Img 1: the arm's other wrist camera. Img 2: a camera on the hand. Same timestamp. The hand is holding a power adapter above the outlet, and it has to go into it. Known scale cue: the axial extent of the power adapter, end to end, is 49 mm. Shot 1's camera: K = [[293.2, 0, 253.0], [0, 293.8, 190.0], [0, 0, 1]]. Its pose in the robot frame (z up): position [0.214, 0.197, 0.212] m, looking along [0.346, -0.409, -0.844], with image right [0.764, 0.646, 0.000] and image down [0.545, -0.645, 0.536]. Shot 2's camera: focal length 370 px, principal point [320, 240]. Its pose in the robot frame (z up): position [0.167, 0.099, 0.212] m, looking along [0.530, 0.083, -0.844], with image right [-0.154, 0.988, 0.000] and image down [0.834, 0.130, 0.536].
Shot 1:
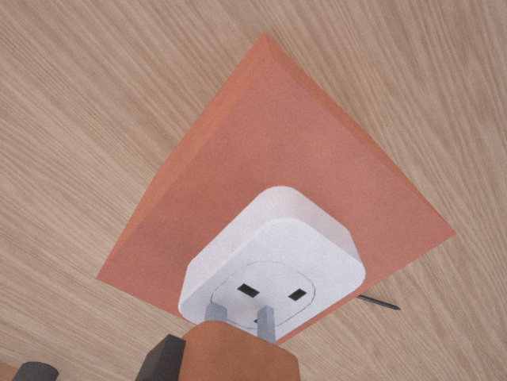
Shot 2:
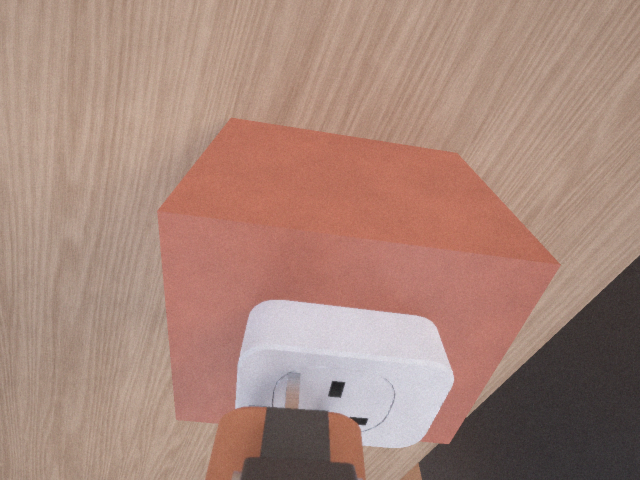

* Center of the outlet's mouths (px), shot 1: [262, 298]
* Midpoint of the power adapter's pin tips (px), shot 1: [231, 313]
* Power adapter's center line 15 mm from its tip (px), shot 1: [229, 348]
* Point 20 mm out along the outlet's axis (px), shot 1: [263, 345]
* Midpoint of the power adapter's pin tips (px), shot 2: [291, 393]
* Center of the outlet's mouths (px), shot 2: [332, 402]
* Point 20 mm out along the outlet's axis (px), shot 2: [334, 462]
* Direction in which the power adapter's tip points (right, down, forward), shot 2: [0.00, -0.54, 0.84]
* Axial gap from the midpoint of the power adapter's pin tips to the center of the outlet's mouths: 1.1 mm
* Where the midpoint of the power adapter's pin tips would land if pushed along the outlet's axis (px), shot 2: [291, 390]
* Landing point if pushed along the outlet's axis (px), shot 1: [231, 311]

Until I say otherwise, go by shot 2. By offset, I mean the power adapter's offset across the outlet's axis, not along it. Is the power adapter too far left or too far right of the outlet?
left

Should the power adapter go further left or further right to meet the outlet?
right

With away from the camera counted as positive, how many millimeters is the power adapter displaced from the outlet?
-6.3 mm

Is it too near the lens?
Yes

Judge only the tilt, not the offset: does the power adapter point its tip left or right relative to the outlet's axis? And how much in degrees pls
0°

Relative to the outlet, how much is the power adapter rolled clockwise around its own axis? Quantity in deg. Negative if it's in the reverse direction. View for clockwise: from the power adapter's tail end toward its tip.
-2

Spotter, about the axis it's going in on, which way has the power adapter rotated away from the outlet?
Counterclockwise
